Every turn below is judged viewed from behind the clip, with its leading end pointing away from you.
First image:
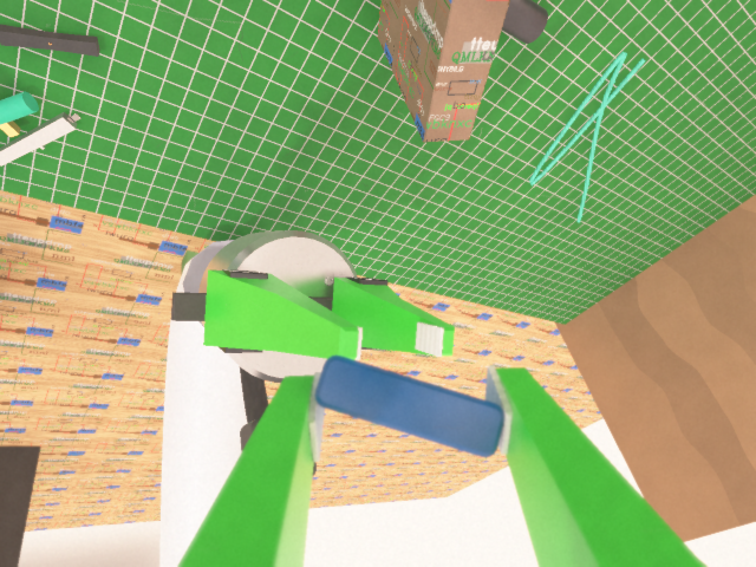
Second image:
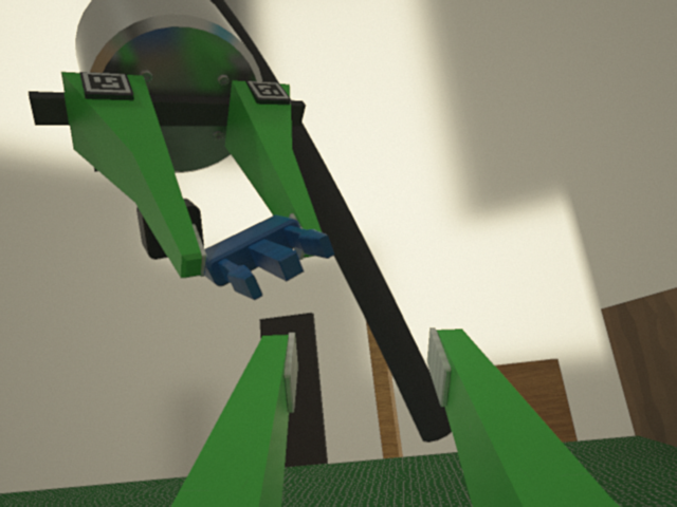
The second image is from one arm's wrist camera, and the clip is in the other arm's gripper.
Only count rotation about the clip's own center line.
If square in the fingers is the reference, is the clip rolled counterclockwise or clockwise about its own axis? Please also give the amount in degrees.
clockwise, 18.9°

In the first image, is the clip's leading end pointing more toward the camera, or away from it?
away
